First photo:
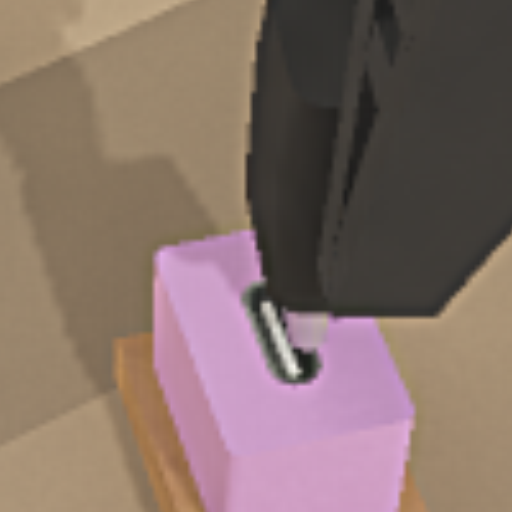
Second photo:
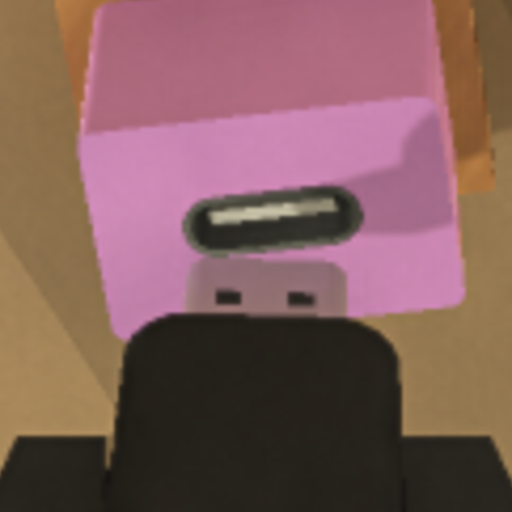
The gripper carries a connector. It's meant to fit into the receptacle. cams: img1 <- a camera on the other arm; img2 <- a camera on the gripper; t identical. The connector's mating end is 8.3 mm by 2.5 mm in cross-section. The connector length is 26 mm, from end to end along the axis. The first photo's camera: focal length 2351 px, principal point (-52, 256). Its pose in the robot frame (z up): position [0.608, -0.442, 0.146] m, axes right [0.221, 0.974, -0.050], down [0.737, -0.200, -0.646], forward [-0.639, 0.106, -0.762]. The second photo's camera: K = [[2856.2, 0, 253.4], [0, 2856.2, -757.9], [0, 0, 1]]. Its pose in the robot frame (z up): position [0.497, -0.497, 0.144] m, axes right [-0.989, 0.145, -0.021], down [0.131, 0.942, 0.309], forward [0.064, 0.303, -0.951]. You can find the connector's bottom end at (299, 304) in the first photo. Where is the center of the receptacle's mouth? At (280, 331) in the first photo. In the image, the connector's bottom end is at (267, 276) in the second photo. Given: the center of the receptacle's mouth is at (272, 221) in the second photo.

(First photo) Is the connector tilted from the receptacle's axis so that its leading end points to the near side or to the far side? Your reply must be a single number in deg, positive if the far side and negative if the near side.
1

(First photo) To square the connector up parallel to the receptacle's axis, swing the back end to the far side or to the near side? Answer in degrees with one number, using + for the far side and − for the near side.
1

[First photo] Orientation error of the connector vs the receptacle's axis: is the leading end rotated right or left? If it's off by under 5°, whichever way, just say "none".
none

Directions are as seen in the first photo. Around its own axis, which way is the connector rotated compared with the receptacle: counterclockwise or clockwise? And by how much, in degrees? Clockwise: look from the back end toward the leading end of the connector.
8° clockwise

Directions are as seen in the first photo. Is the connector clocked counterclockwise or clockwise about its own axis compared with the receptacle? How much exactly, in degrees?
8° clockwise

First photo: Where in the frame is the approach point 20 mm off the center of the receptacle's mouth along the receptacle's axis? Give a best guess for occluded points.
(299, 133)

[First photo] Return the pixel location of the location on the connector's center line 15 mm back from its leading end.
(316, 158)

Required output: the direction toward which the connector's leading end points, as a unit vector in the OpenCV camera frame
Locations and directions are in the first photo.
[0.04, 0.63, 0.78]

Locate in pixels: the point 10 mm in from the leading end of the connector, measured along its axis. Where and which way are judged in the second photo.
(259, 412)

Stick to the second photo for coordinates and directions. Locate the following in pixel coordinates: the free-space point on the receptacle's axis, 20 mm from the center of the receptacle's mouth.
(266, 498)

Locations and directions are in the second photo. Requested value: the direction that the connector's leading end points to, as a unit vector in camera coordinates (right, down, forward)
[0.04, -0.31, 0.95]

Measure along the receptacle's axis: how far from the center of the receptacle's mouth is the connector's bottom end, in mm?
3.1 mm

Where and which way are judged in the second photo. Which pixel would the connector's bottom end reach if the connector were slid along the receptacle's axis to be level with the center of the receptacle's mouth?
(268, 237)

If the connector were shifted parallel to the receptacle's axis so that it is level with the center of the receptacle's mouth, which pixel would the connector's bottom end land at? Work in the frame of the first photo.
(296, 332)
